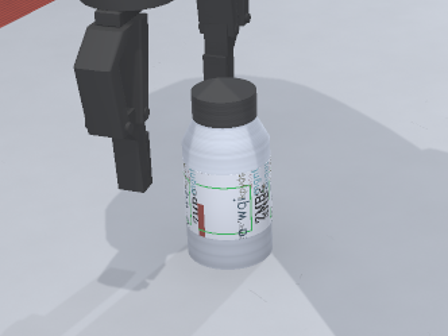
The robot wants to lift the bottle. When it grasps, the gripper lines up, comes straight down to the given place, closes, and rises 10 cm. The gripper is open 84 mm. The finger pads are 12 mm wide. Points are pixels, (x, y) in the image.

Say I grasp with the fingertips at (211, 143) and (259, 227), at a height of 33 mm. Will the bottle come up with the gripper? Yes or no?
Yes
